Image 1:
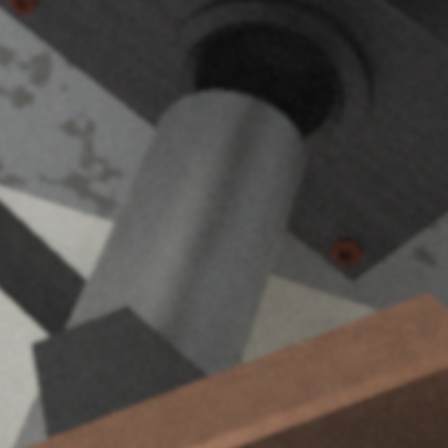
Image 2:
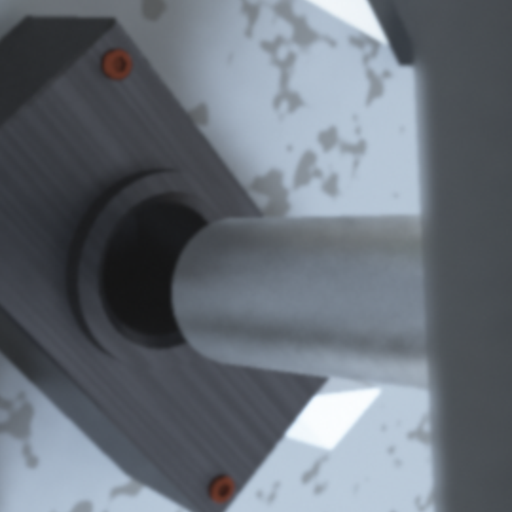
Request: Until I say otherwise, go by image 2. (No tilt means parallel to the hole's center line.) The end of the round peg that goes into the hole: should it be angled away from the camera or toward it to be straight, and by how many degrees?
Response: Toward the camera, 3°
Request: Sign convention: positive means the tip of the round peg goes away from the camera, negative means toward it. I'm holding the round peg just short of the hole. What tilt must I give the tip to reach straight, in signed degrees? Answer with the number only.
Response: -3
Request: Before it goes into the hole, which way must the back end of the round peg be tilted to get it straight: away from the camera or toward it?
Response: The back end must be tilted 3° away from the camera.
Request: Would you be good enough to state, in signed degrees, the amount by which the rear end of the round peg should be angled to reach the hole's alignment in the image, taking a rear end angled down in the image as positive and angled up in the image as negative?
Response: +8°
